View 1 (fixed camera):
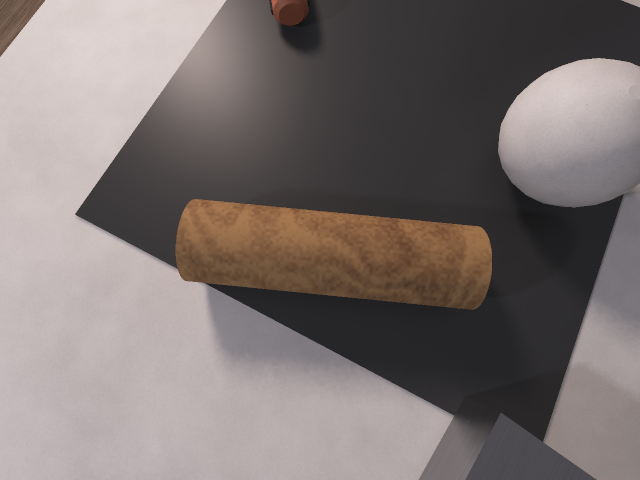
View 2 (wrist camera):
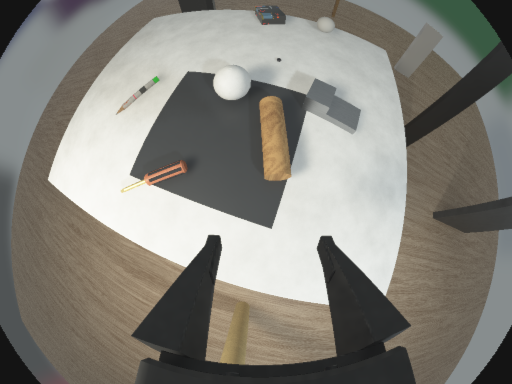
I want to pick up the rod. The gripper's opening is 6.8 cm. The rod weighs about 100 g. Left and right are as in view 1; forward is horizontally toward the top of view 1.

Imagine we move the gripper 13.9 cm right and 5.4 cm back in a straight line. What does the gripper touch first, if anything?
Nothing
